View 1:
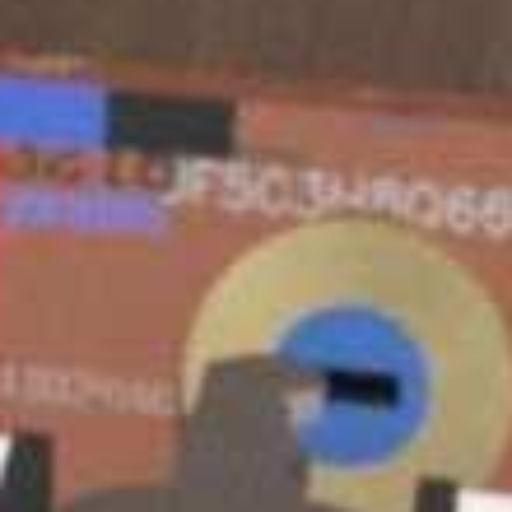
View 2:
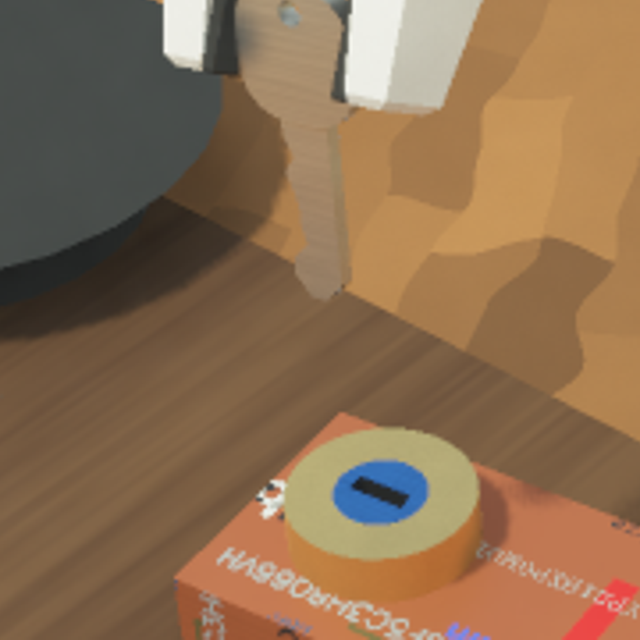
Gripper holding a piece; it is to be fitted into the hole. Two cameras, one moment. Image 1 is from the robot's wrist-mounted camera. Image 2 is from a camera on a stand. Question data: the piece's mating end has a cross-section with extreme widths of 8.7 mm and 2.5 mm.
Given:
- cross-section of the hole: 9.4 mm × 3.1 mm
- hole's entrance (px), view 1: [348, 386]
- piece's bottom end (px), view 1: [269, 371]
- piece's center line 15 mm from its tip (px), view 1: [252, 444]
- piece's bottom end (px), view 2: [325, 295]
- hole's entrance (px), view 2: [380, 492]
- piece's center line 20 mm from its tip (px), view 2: [312, 167]
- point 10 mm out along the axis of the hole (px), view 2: [375, 440]
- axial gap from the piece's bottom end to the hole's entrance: 43 mm
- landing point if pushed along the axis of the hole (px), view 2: [350, 525]
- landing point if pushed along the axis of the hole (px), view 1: [352, 292]
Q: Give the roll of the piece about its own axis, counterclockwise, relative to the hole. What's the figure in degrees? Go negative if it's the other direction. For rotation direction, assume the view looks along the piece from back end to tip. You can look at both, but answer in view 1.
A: -2
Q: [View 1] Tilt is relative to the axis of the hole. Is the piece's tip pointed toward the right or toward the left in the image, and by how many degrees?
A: Toward the left, 6°
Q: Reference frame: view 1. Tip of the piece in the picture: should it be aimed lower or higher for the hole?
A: lower
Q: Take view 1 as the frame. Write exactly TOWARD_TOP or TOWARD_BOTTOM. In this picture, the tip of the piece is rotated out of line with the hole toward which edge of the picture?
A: TOWARD_TOP
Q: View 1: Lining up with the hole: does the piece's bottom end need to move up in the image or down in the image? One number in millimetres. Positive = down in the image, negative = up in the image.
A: 8
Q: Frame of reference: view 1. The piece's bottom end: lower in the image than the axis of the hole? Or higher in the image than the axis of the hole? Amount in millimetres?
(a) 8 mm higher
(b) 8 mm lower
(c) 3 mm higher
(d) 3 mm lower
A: a
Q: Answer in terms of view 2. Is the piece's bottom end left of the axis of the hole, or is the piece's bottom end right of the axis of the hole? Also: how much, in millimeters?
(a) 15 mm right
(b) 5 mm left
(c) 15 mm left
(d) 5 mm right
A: b
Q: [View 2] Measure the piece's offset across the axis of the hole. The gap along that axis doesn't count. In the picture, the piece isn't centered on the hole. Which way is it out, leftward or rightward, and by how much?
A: Leftward, 5 mm
